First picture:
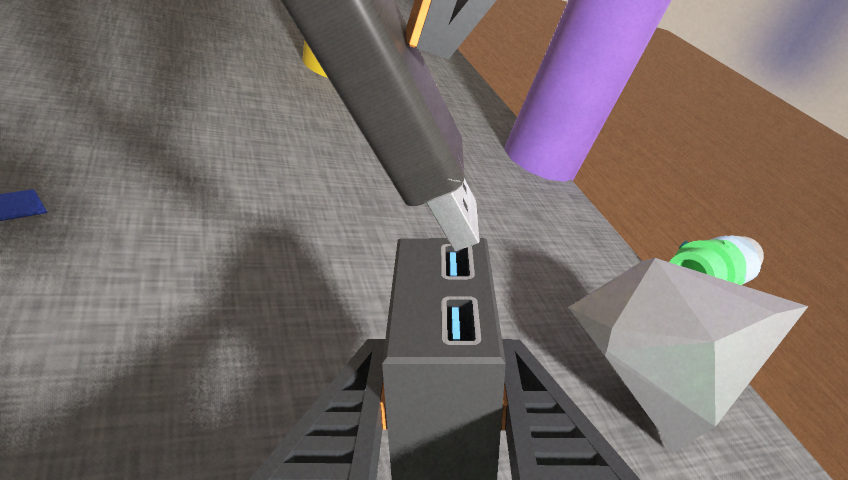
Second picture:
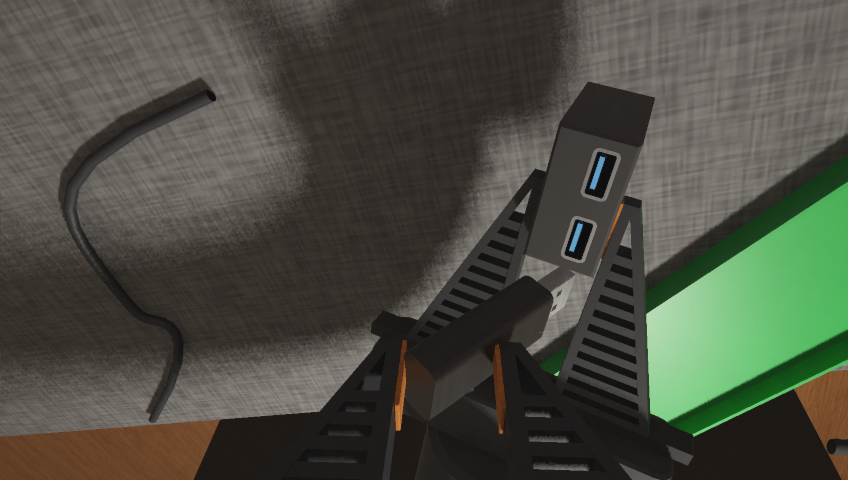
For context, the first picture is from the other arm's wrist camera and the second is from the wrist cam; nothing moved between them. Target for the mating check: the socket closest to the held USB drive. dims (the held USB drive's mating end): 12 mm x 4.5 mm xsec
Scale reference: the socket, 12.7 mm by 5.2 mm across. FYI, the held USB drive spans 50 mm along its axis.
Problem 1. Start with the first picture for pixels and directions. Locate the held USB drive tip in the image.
(466, 225)
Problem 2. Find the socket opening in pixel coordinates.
(460, 319)
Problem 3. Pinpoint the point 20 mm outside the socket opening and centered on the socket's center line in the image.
(461, 229)
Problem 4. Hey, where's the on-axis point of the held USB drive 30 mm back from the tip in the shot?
(381, 70)
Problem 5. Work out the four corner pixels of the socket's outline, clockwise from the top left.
(446, 299), (472, 299), (476, 341), (447, 341)
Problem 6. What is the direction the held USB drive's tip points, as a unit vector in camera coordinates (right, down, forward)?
[0.44, 0.71, 0.55]
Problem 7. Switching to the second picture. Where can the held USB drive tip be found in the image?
(563, 285)
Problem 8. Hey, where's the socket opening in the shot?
(578, 240)
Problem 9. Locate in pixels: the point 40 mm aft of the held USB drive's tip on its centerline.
(451, 363)
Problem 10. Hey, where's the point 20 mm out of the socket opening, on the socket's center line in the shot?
(564, 275)
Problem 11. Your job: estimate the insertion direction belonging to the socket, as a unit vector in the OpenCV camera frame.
[0.40, -0.46, 0.79]
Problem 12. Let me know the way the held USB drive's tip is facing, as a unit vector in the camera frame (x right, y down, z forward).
[0.75, -0.38, 0.53]
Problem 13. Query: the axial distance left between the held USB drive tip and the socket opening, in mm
21.9 mm
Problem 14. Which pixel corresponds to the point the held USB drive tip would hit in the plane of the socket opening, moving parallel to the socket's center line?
(578, 246)
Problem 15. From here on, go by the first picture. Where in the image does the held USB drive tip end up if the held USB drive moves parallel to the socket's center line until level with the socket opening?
(464, 325)
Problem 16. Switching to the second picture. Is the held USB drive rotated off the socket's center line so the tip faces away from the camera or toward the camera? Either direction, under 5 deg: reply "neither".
toward
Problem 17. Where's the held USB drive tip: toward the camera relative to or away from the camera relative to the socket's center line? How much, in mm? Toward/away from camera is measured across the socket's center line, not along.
away, 1.9 mm
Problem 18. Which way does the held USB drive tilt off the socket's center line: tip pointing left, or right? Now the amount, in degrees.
right, 24 deg
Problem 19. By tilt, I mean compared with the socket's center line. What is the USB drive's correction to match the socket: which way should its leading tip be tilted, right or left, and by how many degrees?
Left, 24 degrees
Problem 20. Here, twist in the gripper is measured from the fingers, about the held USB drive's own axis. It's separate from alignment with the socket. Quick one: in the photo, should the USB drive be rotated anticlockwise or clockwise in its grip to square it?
It should be rotated anticlockwise in its grip.
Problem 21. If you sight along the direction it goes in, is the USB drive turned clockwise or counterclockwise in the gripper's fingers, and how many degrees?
Clockwise, 8 degrees
